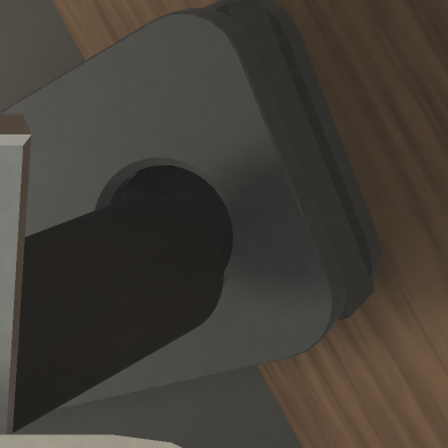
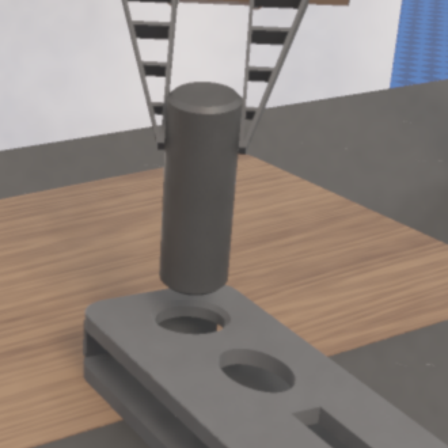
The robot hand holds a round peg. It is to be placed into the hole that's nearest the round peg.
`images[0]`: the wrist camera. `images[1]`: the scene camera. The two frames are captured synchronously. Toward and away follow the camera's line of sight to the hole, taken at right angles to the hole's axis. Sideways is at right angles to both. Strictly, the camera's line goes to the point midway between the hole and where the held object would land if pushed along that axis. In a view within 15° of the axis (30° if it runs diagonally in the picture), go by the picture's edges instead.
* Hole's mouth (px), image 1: (161, 236)
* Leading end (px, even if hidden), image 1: (162, 263)
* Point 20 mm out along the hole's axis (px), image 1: (114, 265)
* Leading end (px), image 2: (193, 279)
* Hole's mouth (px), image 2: (190, 316)
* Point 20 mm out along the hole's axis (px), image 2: (193, 272)
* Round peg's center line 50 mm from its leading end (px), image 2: (200, 169)
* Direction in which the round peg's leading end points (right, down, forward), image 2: [-0.01, 0.81, 0.58]
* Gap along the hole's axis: 13.5 mm
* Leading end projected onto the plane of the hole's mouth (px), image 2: (191, 309)
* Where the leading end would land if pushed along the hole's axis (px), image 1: (192, 243)
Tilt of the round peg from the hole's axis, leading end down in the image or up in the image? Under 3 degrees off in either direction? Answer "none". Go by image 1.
Down
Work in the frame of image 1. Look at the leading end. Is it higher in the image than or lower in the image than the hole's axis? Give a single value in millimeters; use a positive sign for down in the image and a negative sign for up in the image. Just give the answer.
+4.7
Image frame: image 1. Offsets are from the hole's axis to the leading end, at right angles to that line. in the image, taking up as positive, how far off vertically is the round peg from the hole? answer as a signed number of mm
-4.7 mm
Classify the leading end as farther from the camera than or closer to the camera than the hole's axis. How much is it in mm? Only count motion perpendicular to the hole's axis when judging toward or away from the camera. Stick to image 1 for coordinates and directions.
Closer, 5.2 mm
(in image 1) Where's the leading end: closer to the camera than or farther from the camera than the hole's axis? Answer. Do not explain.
Closer
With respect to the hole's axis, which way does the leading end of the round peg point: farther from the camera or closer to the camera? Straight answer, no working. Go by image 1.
Closer
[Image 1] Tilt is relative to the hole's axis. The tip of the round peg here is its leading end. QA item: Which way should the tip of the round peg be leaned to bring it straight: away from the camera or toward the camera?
The tip should be leaned 5° away from the camera.
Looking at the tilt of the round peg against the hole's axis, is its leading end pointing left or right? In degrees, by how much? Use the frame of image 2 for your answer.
0 degrees
